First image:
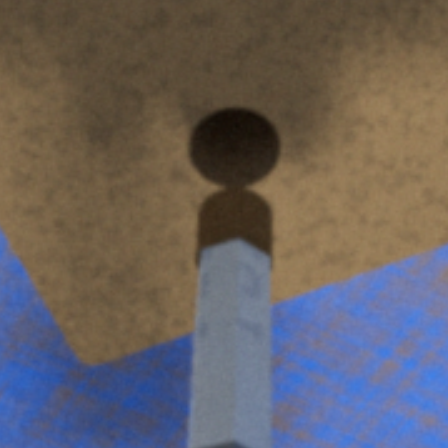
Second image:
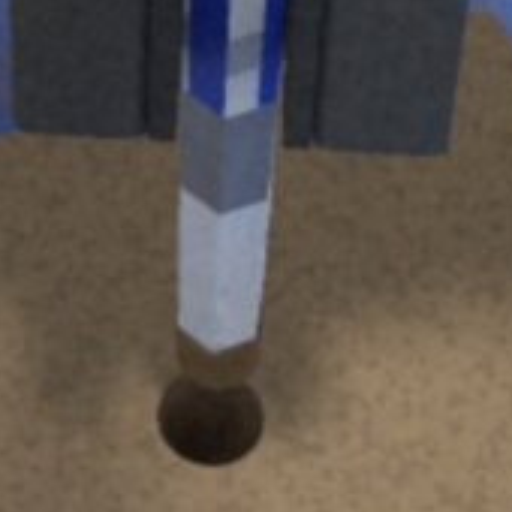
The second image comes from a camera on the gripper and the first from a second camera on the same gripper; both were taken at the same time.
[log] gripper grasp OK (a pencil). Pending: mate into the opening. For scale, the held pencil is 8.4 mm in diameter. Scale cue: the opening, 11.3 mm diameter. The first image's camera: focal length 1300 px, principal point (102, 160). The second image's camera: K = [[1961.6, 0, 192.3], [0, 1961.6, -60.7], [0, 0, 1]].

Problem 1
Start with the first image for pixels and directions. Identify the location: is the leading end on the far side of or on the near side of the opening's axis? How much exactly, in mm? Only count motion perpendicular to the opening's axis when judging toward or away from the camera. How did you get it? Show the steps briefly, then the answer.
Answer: The first image: leading end at (235, 211), opening at (234, 148)
The second image: leading end at (217, 353), opening at (210, 417)
Let g be the gap along the axis, d the offset away from the first image's camera, and s the offset to the right in the first image
s ≈ -0.3 mm
In the first image it looks 7.1 mm out along the axis: 0.47 g + 0.88 d = 7.1
In the second image it looks 6.2 mm out along the axis: 0.49 g - 0.86 d + 0.12 s = 6.2
Solving: g = 13.9 mm, d = 0.7 mm
So: far side, 0.7 mm

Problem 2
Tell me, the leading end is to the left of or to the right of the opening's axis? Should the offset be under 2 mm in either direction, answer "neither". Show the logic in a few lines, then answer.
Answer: Leading end at (235, 211), opening at (234, 148)
Gap along the axis ≈ 13.8 mm
Pushed straight in, it lands at (232, 153)
Its miss has a component of 2.1 px left
Scale that way ≈ 8.19 px/mm
Offset = 2.1 / 8.19 = 0.3 mm
So: neither

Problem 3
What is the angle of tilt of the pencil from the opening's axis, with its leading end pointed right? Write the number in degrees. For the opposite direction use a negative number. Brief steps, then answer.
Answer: Leading end at (235, 211)
30 mm back along its center line: (230, 408)
If it were straight, that would be at (243, 376)
The difference has a component of 15.7 px left
At about 10.66 px/mm, that's 15.7 / 10.66 = 1.5 mm
Its back end leans asin(1.5 / 30) = 3° that way, so its leading end points right
So: 3

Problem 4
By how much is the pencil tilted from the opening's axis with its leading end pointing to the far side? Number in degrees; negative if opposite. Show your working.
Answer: Leading end at (235, 211)
30 mm back along its center line: (230, 408)
If it were straight, that would be at (243, 376)
The difference has a component of 33.4 px to the far side
At about 8.39 px/mm, that's 33.4 / 8.39 = 4.0 mm
Its back end leans asin(4.0 / 30) = 8° that way, so its leading end points to the near side
So: -8
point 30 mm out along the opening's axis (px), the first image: (241, 287)
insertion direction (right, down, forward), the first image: [0.06, -0.48, 0.87]
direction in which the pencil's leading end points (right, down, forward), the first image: [0.10, -0.60, 0.80]
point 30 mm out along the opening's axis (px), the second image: (232, 256)
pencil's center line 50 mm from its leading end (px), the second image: (231, 94)
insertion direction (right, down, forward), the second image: [-0.06, 0.68, 0.73]
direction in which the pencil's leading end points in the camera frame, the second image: [-0.01, 0.58, 0.82]
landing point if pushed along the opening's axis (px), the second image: (208, 422)

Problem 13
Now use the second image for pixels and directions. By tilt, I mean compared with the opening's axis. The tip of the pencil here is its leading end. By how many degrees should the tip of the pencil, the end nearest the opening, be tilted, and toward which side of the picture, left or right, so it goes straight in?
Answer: 2° to the left

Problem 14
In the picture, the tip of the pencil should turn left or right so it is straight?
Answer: left
